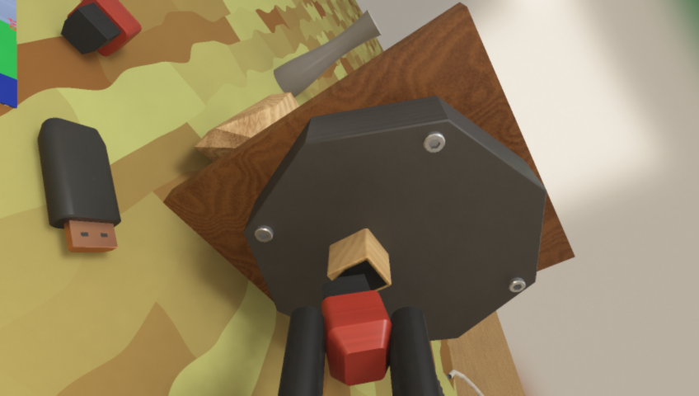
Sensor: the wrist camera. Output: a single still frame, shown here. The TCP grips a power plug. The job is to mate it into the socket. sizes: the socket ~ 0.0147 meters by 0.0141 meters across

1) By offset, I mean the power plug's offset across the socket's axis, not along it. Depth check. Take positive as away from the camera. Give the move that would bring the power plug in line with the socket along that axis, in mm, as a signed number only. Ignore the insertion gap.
-0.9
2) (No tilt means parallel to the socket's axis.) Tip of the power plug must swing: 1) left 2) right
2
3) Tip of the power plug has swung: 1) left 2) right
1
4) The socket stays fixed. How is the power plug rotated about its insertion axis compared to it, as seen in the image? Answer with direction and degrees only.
clockwise 33 degrees
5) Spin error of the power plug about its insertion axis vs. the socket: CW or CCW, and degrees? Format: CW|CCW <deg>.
CW 33
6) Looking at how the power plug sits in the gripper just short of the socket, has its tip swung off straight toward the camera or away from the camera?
Its tip has swung 9° away from the camera.
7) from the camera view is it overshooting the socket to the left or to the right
to the left
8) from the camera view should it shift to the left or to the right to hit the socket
to the right
